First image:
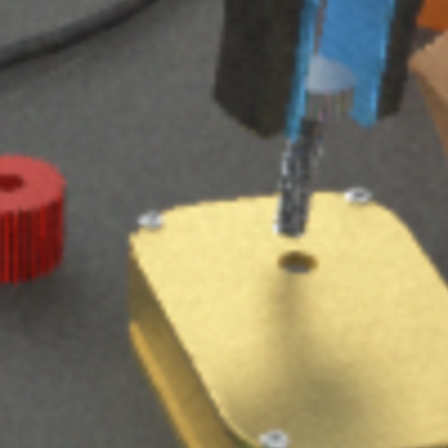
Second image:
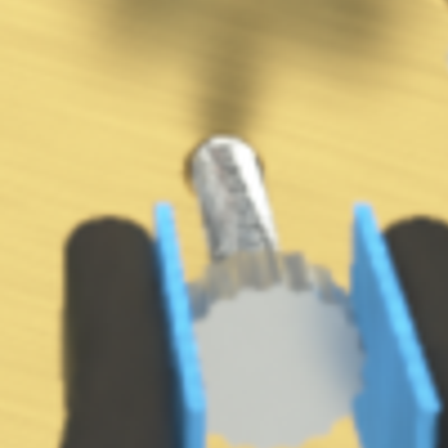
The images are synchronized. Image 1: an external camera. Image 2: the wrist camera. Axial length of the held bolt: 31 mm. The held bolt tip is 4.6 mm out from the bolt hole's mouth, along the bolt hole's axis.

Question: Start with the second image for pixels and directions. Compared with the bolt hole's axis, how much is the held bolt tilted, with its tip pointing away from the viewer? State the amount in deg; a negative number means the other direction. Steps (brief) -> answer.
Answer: If it were straight, the held bolt would be seen about 29° from end-on
It's seen about 30° from end-on
Its back end leans 30 - 29 = 1° away from the viewer, so its tip points toward the viewer
Answer: -1
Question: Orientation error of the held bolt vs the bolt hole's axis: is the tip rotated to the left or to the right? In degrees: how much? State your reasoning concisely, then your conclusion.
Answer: Tip at x=224, y=166
30 mm back along its center line: x=270, y=365
If it were straight, that would be at x=230, y=363
The difference has a component of 39.3 px to the right
At about 13.38 px/mm, that's 39.3 / 13.38 = 2.9 mm
Its back end leans asin(2.9 / 30) = 6° that way, so its tip points to the left
Answer: 6 deg left
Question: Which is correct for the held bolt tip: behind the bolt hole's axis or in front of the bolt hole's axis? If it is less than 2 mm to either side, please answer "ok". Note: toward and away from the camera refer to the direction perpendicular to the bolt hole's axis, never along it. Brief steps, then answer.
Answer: The second image: tip at x=224, y=166, bolt hole at x=223, y=172
The first image: tip at x=289, y=231, bolt hole at x=298, y=262
Let g be the gap along the axis, d the offset away from the second image's camera, and s the offset to the right in the second image
s ≈ 0.1 mm
In the second image it looks -0.5 mm out along the axis: 0.48 g + 0.88 d = -0.5
In the first image it looks 5.2 mm out along the axis: 0.85 g - 0.4 d + 0.33 s = 5.2
Solving: g = 4.6 mm, d = -3.1 mm
Answer: in front
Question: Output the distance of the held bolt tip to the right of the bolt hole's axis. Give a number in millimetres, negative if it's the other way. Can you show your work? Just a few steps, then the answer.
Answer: Tip at x=224, y=166, bolt hole at x=223, y=172
Gap along the axis ≈ 4.6 mm
Pushed straight in, it lands at x=224, y=141
Its miss has a component of 1.6 px to the right
Scale that way ≈ 11.18 px/mm
Offset = 1.6 / 11.18 = 0.1 mm
Answer: +0.1
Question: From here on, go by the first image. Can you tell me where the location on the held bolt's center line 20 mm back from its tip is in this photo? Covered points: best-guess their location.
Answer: x=306, y=129
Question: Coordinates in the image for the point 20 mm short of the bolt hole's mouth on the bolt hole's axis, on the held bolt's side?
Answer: x=305, y=162
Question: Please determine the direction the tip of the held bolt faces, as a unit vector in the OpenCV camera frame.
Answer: [-0.11, 0.88, 0.47]
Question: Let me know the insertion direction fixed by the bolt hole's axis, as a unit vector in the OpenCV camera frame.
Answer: [-0.03, 0.86, 0.51]
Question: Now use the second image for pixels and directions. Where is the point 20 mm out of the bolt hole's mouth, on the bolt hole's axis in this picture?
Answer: x=226, y=293
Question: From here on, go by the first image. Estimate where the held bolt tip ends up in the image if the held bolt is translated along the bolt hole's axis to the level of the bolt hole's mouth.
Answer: x=288, y=254
